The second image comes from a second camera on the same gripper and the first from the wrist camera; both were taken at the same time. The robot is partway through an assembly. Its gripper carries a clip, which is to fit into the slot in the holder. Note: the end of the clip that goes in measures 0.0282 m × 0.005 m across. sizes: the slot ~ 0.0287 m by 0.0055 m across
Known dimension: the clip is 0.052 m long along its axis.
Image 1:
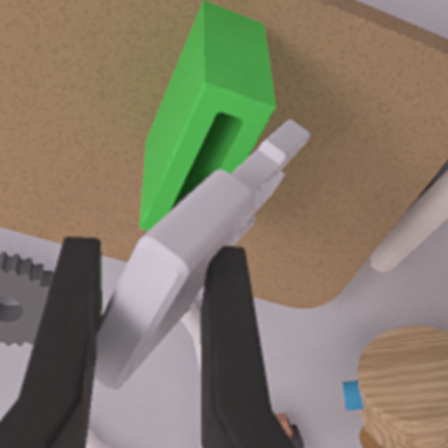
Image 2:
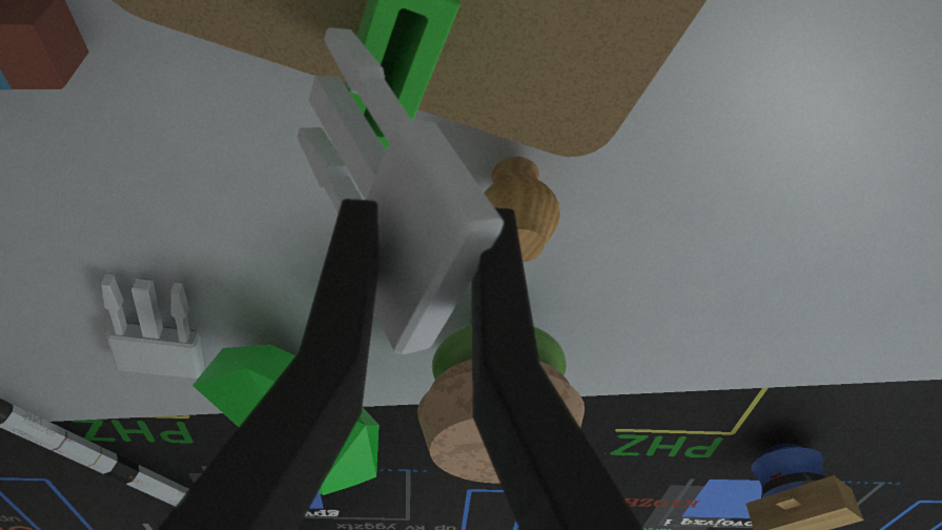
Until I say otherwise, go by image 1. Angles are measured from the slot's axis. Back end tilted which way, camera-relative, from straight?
Toward the camera.
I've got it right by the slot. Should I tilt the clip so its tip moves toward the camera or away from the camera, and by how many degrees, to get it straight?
Tip toward the camera, 13°
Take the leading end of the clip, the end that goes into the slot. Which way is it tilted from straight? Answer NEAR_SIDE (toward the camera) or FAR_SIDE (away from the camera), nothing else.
FAR_SIDE
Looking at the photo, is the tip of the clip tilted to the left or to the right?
To the right.
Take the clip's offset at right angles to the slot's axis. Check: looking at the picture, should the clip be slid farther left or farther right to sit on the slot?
Farther left
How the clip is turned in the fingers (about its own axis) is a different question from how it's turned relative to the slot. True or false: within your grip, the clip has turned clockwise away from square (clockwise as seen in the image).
True
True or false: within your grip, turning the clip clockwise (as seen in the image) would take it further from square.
True
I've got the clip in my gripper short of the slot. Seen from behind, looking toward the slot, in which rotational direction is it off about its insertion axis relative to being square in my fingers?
Clockwise
